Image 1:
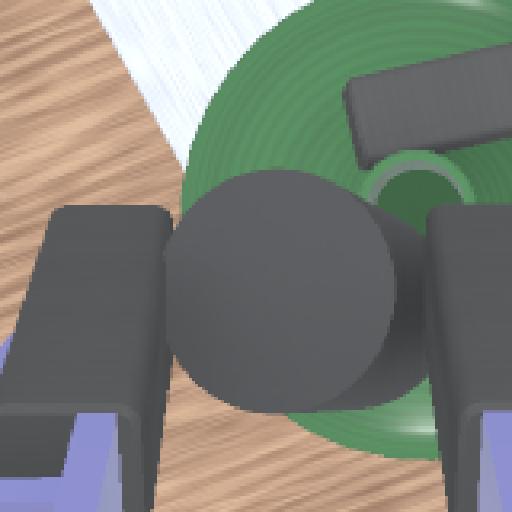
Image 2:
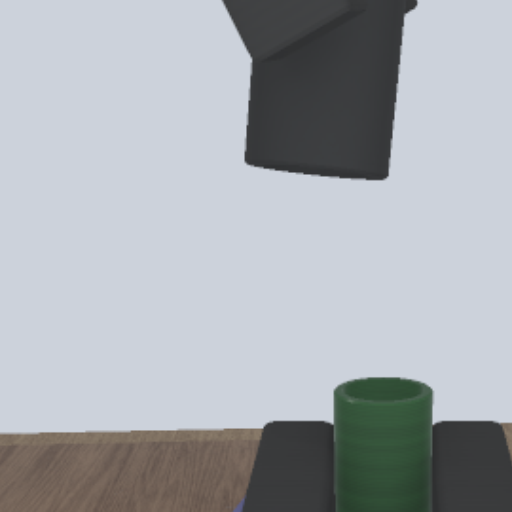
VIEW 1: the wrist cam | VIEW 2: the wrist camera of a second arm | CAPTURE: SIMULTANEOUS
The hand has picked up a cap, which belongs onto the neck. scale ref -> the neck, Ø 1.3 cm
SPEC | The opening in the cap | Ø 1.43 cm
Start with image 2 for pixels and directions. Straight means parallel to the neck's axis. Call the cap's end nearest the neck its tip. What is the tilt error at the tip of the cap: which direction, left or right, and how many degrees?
Left, 6°
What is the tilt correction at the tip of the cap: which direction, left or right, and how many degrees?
Right, 6°
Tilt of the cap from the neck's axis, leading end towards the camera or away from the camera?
towards
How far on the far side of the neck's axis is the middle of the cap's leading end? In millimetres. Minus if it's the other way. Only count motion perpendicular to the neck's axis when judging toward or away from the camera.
7.5
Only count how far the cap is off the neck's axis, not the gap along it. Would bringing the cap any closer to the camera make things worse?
No
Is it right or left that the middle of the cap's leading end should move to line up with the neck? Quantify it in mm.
8.4 mm right
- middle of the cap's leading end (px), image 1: [353, 308]
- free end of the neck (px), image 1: [415, 209]
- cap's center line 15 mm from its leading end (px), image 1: [317, 300]
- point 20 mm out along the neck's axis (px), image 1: [410, 202]
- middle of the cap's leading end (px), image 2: [316, 171]
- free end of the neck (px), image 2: [383, 389]
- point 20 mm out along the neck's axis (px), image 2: [383, 235]
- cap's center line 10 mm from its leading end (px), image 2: [323, 91]
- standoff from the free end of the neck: 27.3 mm
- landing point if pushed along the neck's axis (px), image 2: [320, 375]
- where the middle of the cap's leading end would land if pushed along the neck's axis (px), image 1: [368, 301]
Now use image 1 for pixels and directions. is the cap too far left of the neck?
yes
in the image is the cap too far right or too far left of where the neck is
too far left
